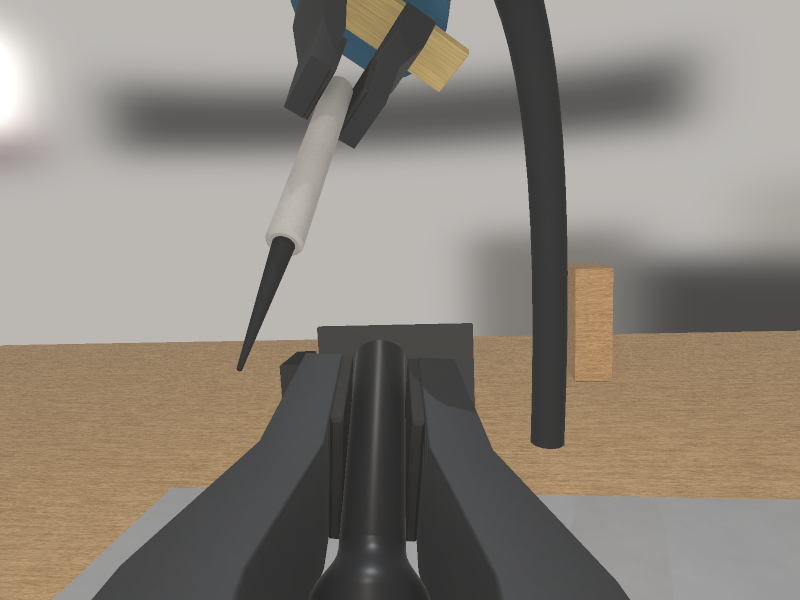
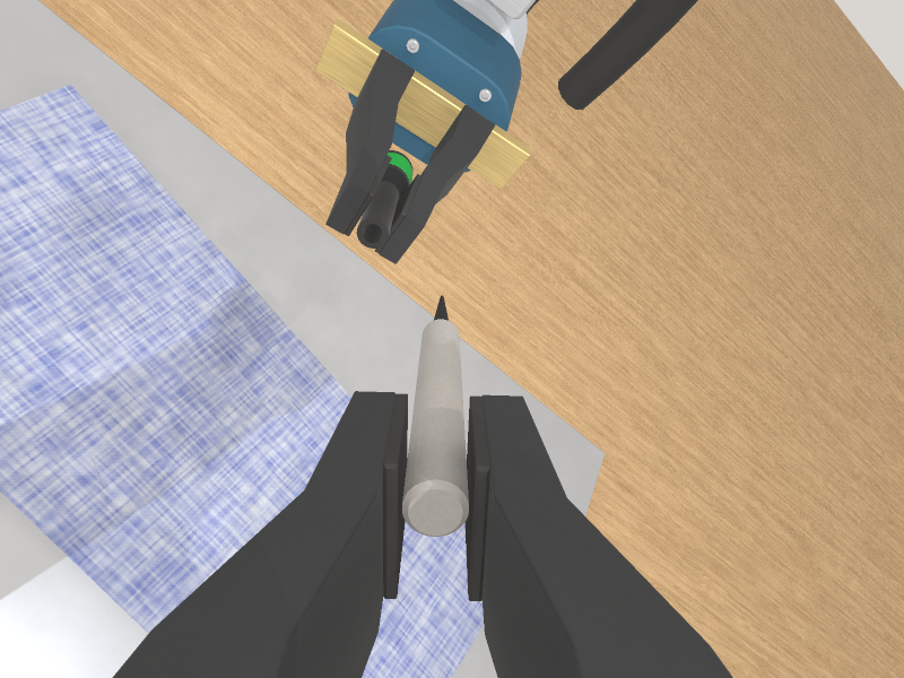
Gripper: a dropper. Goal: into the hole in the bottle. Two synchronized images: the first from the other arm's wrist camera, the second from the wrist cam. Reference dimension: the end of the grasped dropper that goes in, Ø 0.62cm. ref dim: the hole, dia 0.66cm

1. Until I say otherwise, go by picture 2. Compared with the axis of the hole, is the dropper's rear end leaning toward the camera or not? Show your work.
If it were straight, the dropper would be seen about 27° from end-on
It's seen about 16° from end-on
Its rear end leans 27 - 16 = 11° toward the camera, so its tip points away from the camera
Answer: Yes
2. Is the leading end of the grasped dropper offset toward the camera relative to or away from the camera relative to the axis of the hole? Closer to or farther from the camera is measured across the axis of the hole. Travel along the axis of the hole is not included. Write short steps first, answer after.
Picture 2: tip at (441, 297), hole at (372, 233)
Picture 1: tip at (239, 369), hole at (380, 357)
Let g be the gap along the axis, d the offset away from picture 2's camera, and s the offset to the right in picture 2
s ≈ 25.7 mm
In picture 2 it looks 12.7 mm out along the axis: 0.38 g + 0.91 d - 0.16 s = 12.7
In picture 1 it looks -3.9 mm out along the axis: 0.73 g - 0.63 d + 0.26 s = -3.9
Solving: g = 1.1 mm, d = 18.0 mm
Answer: Away
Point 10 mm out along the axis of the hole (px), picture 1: (381, 324)
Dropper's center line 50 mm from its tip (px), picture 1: (293, 216)
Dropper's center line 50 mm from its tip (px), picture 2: (440, 350)
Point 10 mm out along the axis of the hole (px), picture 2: (368, 245)
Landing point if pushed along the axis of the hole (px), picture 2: (442, 295)
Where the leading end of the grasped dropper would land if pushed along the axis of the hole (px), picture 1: (237, 373)
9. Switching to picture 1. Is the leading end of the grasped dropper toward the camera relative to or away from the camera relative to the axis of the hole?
Away
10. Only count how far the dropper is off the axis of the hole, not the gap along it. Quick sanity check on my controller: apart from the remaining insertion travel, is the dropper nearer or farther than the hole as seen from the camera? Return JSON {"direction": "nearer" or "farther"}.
{"direction": "farther"}
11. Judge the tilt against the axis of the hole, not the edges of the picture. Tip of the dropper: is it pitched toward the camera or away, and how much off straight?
Away, 11°
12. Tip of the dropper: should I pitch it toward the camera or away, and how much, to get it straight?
Toward, 11°
